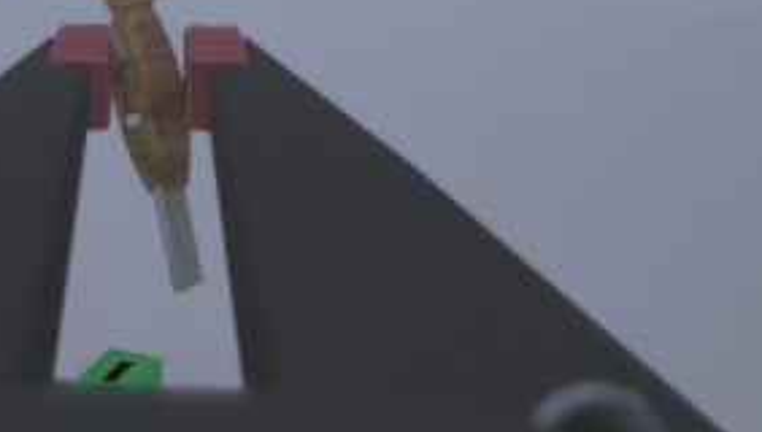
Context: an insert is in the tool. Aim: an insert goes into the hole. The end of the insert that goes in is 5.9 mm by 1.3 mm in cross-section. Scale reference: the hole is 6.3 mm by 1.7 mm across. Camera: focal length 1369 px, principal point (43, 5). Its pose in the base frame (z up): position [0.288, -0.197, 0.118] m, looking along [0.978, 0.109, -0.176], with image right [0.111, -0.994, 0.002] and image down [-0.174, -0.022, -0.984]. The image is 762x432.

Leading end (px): (188, 287)
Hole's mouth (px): (117, 371)
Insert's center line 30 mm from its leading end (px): (138, 40)
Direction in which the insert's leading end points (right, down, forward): [0.19, 0.98, -0.06]
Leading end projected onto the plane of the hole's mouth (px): (186, 369)
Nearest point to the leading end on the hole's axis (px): (118, 289)

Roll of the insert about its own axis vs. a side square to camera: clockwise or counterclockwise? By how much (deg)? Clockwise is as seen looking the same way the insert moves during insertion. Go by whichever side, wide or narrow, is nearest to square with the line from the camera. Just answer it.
Clockwise, 28°

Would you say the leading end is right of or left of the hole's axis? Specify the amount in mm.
Right, 8 mm

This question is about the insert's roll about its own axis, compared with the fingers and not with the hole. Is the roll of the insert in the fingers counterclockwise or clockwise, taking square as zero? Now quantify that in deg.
Clockwise, 28°

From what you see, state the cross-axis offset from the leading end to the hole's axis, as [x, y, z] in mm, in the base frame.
[-1.5, 8.2, 0.0]

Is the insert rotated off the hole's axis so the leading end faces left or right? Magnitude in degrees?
Right, 12°

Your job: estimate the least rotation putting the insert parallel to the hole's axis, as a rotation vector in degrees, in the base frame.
[13, -12, 0]

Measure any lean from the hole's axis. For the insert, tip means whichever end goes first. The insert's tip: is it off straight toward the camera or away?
Toward, by 13°.

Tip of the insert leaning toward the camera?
Yes

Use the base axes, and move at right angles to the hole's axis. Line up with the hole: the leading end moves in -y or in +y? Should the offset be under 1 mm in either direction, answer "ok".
+y
